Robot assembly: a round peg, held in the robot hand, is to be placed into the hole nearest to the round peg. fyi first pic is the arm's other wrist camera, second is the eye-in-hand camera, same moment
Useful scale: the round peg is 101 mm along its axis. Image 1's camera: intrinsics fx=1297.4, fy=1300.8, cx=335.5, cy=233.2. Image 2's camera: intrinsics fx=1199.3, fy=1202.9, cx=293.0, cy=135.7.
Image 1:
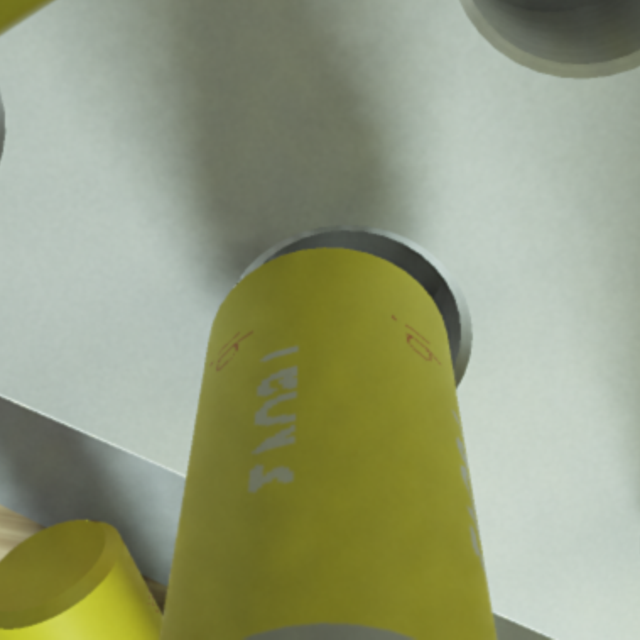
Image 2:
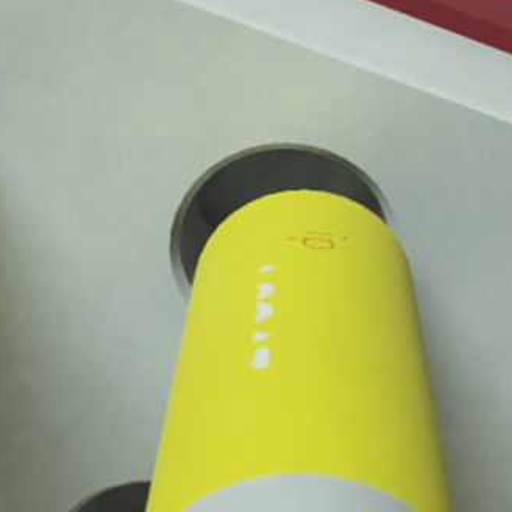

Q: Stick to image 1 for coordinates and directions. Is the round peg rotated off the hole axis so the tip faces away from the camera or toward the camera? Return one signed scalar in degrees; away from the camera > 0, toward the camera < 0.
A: -1
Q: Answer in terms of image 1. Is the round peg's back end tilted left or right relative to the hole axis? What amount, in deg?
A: 0°
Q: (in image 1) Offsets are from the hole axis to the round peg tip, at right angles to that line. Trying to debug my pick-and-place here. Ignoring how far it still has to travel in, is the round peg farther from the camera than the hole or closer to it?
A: Closer
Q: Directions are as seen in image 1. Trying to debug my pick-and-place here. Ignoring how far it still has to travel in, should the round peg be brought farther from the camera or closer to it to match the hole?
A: Farther
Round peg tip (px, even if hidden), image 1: [328, 346]
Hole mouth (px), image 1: [346, 340]
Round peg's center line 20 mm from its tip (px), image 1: [328, 451]
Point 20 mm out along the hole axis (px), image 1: [347, 435]
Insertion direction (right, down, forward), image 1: [0.00, -0.41, 0.91]
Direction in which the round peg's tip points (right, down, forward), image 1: [-0.01, -0.43, 0.90]
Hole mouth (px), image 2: [284, 251]
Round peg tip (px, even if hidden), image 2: [303, 285]
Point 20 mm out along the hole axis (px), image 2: [283, 330]
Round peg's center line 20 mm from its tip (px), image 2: [302, 368]
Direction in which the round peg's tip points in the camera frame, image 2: [0.01, -0.32, 0.95]
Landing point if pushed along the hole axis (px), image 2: [303, 265]
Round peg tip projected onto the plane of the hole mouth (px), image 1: [328, 323]
